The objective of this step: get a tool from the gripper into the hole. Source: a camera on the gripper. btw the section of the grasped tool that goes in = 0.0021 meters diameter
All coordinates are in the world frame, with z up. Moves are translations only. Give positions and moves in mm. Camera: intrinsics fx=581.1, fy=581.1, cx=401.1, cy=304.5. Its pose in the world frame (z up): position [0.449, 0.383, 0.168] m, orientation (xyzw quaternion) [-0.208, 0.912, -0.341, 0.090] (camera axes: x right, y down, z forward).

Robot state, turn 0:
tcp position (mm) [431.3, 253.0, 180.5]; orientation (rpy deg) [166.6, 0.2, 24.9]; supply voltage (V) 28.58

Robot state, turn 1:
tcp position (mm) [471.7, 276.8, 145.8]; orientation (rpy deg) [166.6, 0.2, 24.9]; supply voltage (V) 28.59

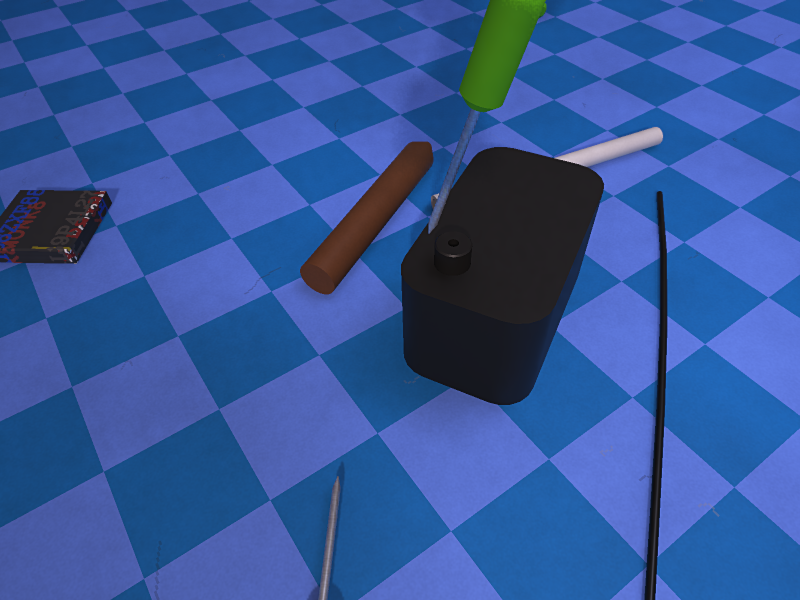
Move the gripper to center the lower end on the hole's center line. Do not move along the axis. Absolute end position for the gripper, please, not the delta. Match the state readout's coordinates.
[467.9, 270.2, 145.8]
